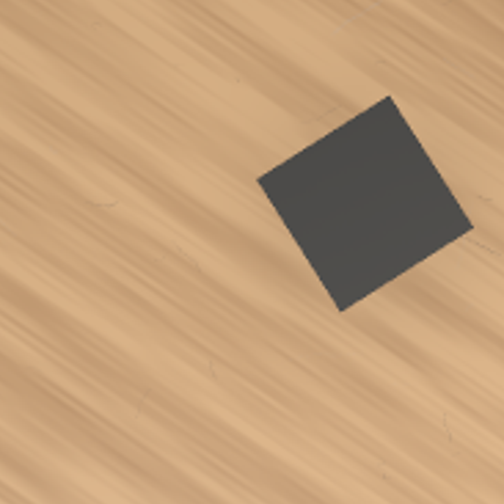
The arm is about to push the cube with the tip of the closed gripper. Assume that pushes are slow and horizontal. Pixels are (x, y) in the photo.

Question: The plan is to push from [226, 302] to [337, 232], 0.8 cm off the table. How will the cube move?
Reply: It slides along with almost no turn.
